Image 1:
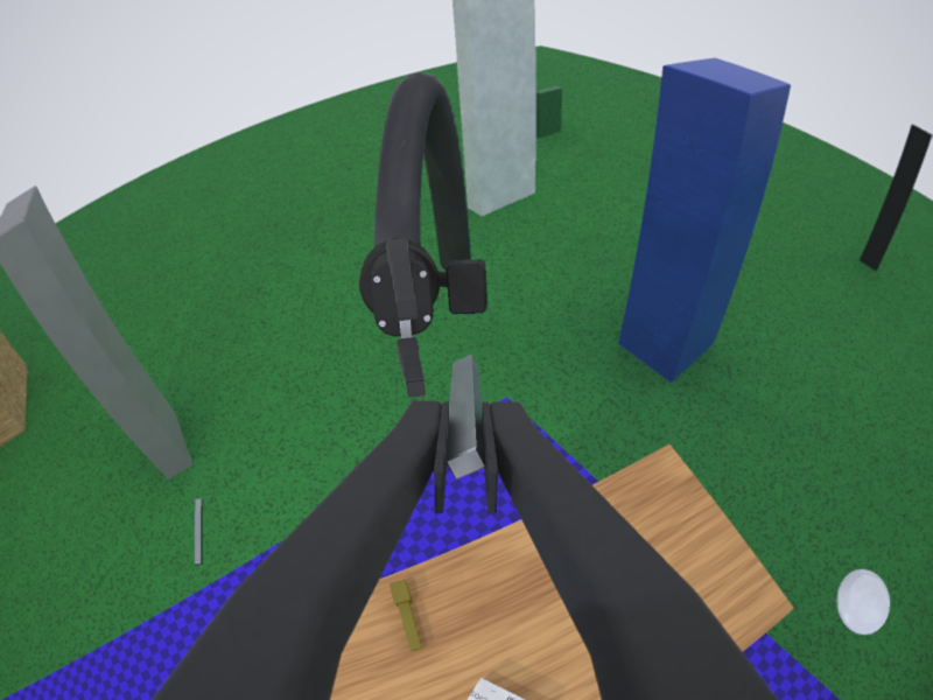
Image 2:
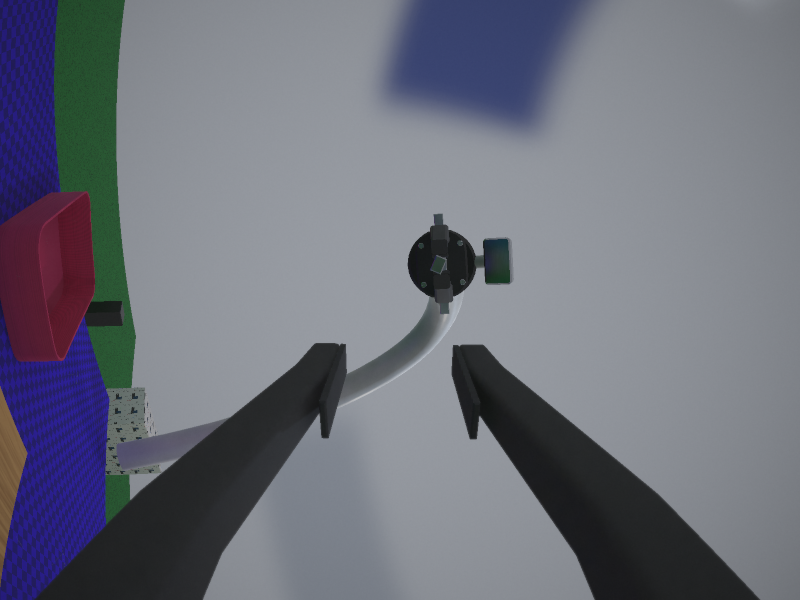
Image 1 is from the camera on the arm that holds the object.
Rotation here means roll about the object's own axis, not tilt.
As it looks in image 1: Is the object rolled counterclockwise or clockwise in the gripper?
Counterclockwise
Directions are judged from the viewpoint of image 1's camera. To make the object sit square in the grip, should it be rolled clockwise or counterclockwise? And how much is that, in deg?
26.6° clockwise
